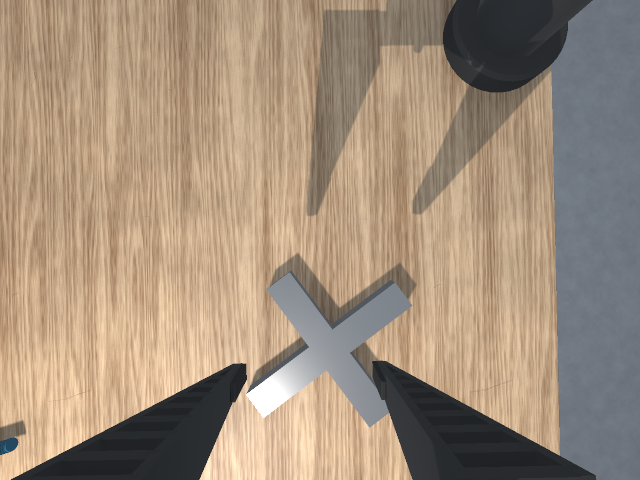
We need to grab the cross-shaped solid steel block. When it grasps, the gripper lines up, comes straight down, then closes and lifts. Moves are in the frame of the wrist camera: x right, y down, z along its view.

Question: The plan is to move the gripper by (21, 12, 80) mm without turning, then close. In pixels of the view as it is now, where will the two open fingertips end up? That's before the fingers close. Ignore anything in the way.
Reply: (297, 340) and (379, 339)

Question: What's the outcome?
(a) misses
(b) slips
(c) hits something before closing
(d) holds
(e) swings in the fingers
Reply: d
